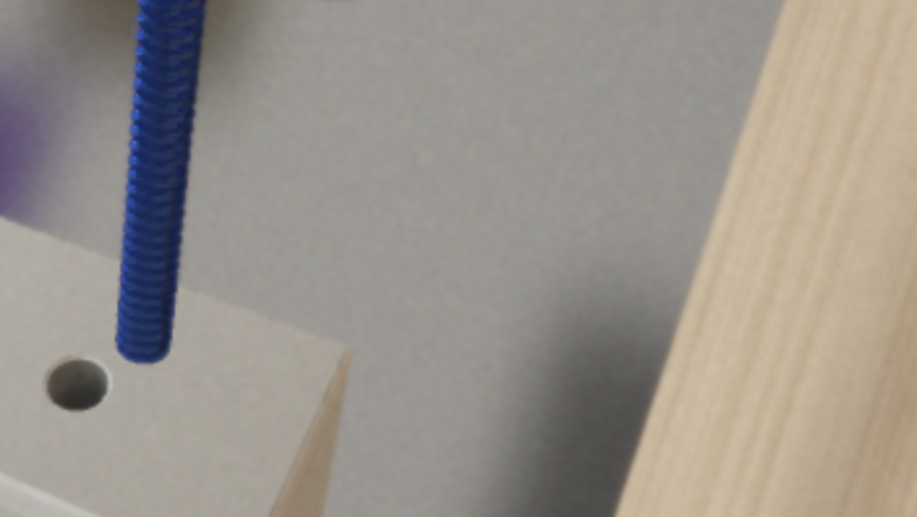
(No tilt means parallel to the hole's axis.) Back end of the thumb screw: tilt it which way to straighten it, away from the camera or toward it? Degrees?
Toward the camera, 8°
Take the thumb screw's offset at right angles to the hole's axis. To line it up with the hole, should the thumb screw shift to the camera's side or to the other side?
the other side
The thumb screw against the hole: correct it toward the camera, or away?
away
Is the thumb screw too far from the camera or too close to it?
Too close to the camera, by 2.7 mm.
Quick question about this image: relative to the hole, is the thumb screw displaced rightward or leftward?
It's displaced rightward.
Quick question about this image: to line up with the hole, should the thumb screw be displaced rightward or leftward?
It should be displaced leftward.
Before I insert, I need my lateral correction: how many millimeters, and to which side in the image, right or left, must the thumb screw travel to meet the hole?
4.8 mm, left
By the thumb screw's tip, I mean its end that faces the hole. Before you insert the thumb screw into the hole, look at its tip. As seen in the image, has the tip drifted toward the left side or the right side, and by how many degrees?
The left side, 5 degrees
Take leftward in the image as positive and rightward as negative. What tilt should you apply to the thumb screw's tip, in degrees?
-5°
